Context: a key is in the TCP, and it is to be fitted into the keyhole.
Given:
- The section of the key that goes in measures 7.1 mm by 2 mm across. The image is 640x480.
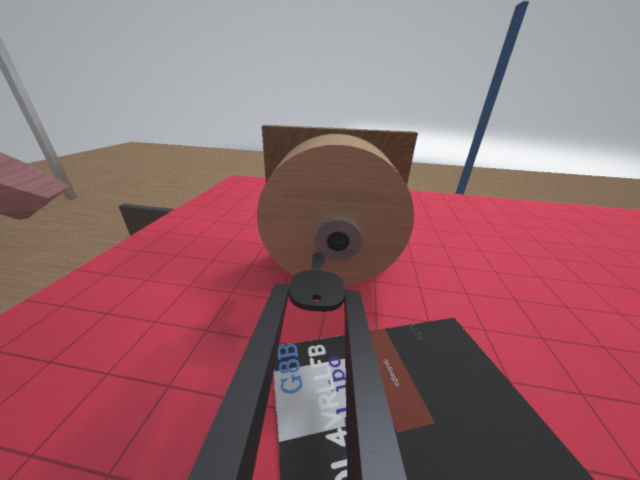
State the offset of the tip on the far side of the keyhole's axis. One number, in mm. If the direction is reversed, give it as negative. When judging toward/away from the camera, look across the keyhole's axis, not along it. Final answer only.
+2.6
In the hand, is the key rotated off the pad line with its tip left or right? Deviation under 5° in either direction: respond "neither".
neither
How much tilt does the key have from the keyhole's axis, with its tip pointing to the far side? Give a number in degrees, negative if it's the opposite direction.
+2
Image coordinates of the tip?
(319, 253)
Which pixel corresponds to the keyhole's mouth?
(338, 241)
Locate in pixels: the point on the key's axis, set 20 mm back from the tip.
(318, 275)
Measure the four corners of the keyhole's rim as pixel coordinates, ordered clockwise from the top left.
(331, 239), (345, 239), (344, 244), (331, 243)
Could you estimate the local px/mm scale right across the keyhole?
1.8
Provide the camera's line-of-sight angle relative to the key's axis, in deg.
31°
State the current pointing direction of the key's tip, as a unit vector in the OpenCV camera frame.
[0.03, -0.47, 0.88]
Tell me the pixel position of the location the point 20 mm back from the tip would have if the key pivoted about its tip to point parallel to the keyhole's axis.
(317, 276)
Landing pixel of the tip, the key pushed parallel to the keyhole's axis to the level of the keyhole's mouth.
(320, 244)
